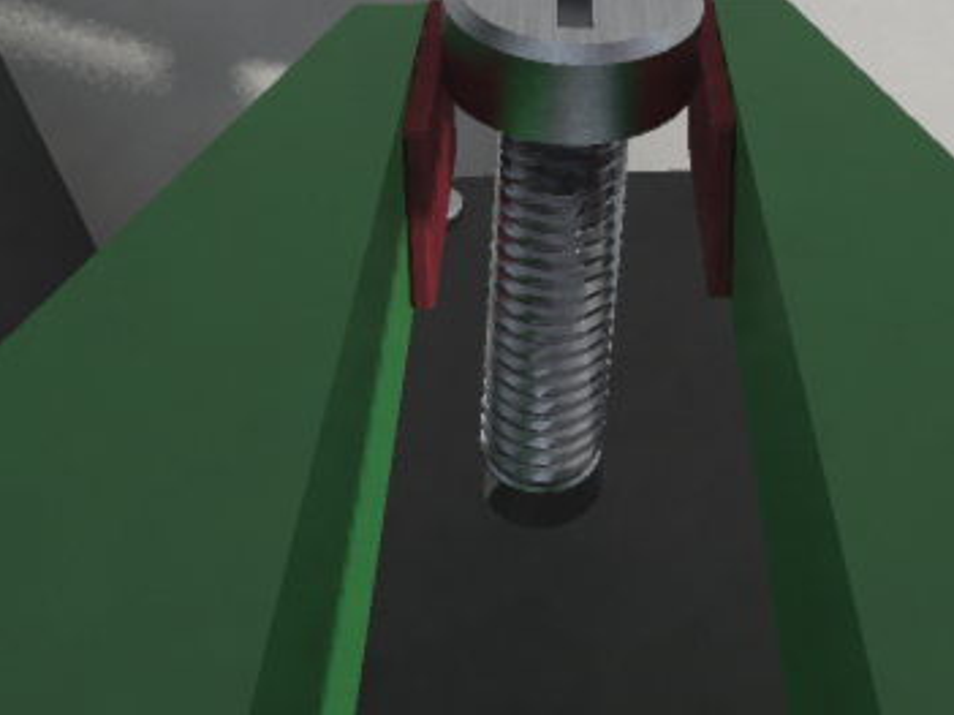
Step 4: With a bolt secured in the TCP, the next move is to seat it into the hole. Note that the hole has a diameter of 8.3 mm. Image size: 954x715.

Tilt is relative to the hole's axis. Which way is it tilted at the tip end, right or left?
left
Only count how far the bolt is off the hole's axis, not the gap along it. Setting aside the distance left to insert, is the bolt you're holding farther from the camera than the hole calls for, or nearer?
Nearer
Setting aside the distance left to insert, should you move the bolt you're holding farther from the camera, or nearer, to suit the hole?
Farther
